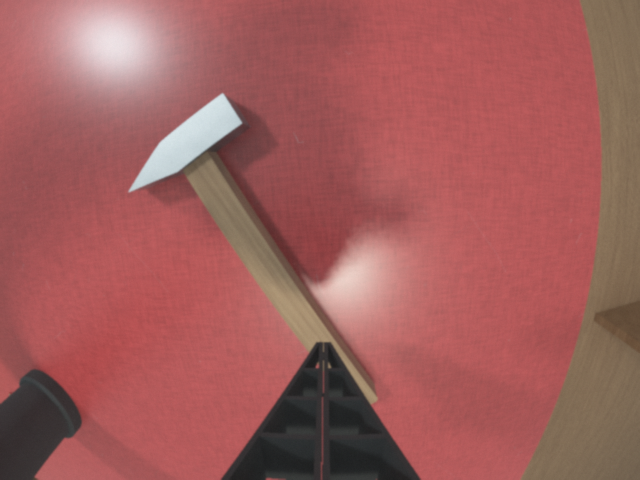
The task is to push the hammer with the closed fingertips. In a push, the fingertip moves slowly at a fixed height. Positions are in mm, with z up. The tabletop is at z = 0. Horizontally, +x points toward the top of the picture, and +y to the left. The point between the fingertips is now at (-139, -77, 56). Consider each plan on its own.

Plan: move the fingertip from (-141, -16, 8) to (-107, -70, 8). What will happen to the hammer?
It slides, and turns counterclockwise by about 25° (seen from above).

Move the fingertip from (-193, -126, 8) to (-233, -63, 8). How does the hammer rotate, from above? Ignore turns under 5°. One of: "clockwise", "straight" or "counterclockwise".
clockwise

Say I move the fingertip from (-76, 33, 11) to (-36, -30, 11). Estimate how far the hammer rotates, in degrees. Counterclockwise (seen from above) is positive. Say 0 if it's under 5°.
29

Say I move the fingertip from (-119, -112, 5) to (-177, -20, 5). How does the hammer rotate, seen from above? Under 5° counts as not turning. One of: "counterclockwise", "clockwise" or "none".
clockwise

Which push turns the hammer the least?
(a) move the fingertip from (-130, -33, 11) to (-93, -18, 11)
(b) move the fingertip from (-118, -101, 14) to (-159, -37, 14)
(a)

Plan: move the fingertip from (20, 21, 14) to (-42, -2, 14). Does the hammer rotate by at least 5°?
No.

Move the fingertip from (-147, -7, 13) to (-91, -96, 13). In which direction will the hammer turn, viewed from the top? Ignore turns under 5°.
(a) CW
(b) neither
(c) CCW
c

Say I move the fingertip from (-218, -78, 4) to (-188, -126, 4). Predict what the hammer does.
It slides, and turns counterclockwise by about 15° (seen from above).

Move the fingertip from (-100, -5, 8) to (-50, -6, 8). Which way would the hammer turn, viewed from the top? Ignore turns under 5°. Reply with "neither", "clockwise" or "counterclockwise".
counterclockwise

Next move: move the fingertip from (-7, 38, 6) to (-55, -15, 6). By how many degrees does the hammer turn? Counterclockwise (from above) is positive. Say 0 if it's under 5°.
0
